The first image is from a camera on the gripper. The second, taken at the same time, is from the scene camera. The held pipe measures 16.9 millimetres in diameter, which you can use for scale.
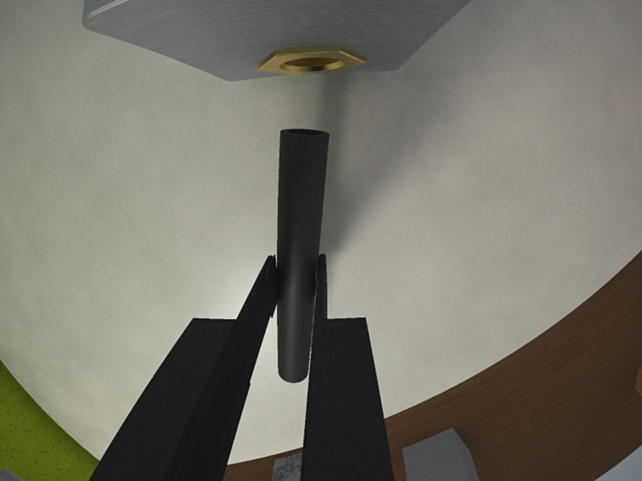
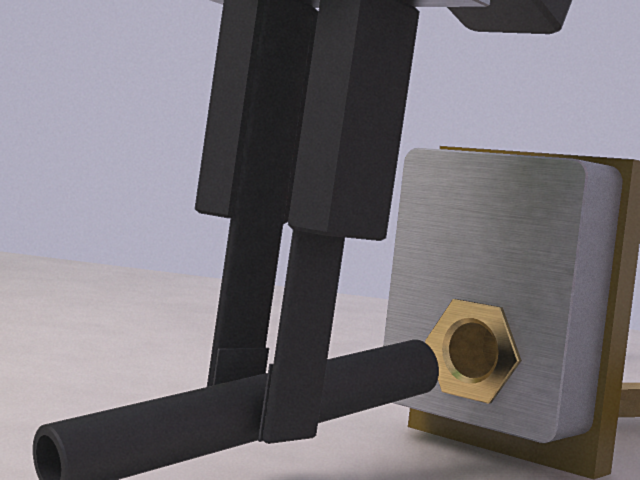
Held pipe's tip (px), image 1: [304, 132]
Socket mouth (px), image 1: [311, 65]
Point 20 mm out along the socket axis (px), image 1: [314, 123]
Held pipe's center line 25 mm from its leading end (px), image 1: [300, 199]
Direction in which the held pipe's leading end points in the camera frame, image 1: [0.08, -0.87, -0.48]
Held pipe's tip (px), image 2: [418, 366]
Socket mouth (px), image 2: [469, 350]
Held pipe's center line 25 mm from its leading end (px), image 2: [360, 381]
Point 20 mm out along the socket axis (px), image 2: [435, 353]
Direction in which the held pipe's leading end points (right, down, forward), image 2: [0.75, -0.10, 0.66]
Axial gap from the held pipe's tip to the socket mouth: 22.5 mm
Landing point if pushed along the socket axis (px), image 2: [458, 362]
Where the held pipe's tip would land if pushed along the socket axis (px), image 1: [301, 68]
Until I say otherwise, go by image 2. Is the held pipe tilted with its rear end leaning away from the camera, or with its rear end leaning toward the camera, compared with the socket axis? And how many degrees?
9.6° away
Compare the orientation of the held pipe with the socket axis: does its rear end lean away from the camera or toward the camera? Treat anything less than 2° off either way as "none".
Away
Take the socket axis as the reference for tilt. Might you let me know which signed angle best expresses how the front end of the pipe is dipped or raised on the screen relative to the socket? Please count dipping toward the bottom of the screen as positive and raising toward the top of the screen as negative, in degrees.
-5.9°
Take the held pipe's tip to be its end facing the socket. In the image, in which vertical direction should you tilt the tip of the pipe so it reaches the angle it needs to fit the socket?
Down
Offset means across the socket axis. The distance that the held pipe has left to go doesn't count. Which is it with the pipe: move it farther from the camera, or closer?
Move it closer to the camera, 4.9 mm.
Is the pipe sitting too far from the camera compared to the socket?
Yes
